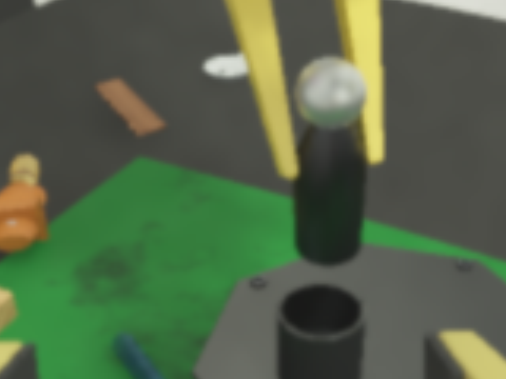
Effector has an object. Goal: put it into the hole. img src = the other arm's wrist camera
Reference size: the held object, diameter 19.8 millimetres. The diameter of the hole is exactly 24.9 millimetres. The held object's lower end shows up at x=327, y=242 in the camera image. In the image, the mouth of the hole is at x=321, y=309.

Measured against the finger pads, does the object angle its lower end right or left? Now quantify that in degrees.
0°
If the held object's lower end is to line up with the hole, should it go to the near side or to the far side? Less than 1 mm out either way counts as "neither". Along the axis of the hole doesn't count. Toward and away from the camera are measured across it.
near side
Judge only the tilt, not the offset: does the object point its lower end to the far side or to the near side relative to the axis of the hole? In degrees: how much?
11° to the far side
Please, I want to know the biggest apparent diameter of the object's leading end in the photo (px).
65
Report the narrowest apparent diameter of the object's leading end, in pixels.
46
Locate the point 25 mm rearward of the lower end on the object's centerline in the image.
x=329, y=177
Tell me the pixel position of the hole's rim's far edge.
x=322, y=284
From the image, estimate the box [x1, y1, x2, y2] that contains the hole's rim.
[280, 284, 362, 336]
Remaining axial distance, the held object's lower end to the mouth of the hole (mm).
23.1 mm
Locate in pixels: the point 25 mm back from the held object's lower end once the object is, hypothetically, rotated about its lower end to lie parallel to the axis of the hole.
x=329, y=167
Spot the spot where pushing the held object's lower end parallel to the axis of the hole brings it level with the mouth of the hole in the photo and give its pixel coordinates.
x=325, y=304
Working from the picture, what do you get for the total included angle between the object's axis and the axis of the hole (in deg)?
11
